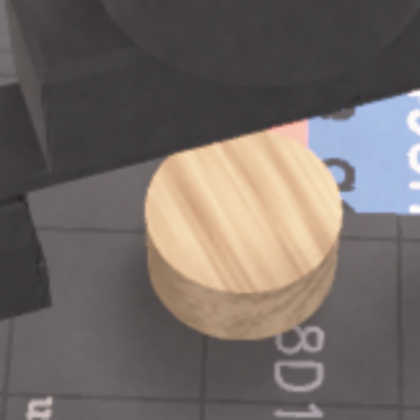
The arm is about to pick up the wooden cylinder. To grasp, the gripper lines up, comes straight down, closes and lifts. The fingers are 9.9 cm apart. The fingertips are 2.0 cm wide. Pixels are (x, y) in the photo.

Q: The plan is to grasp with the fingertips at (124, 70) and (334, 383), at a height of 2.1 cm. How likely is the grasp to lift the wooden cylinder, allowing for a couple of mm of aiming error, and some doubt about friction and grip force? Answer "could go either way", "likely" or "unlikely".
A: could go either way
